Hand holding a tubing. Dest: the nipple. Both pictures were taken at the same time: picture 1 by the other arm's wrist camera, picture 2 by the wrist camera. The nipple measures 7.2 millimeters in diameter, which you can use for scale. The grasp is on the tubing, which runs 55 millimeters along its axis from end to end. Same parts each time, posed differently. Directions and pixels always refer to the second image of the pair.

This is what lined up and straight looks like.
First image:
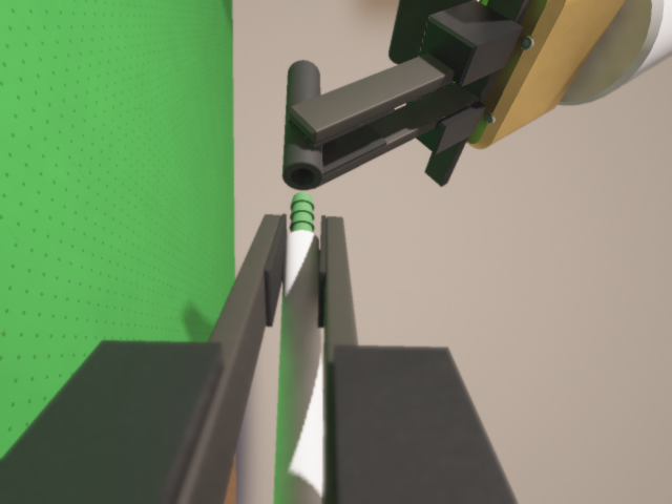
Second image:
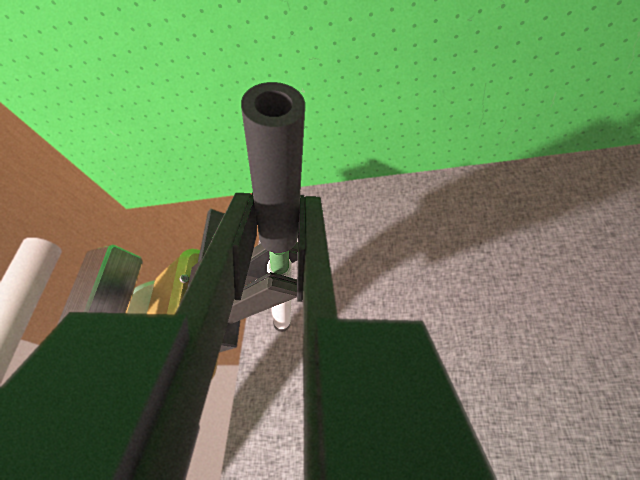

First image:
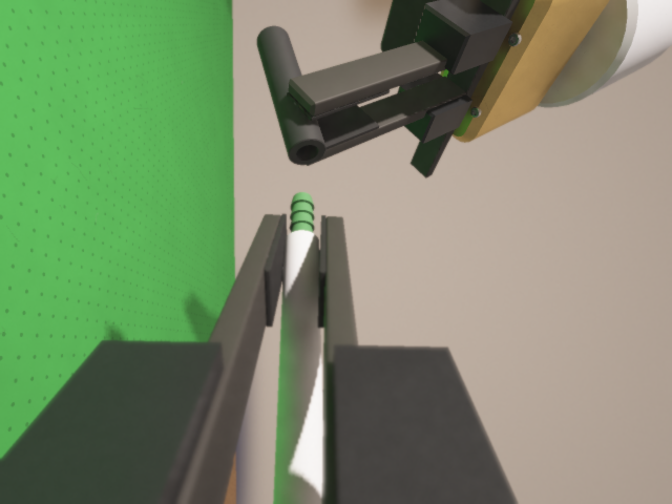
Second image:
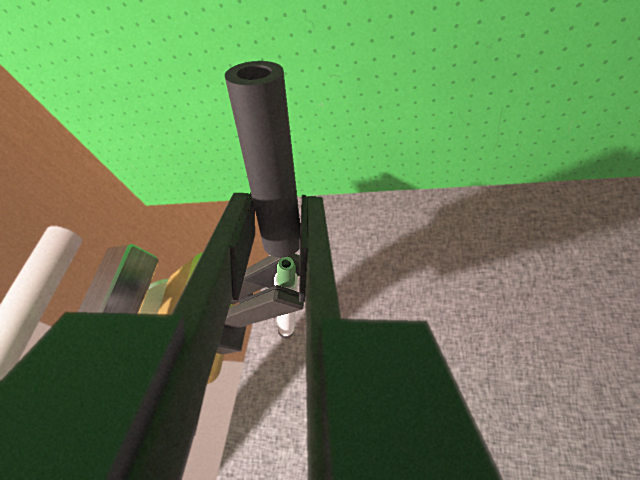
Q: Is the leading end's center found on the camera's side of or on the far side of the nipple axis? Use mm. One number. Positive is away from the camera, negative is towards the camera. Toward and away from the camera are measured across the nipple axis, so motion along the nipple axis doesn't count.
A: -1

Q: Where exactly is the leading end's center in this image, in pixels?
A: (282, 243)
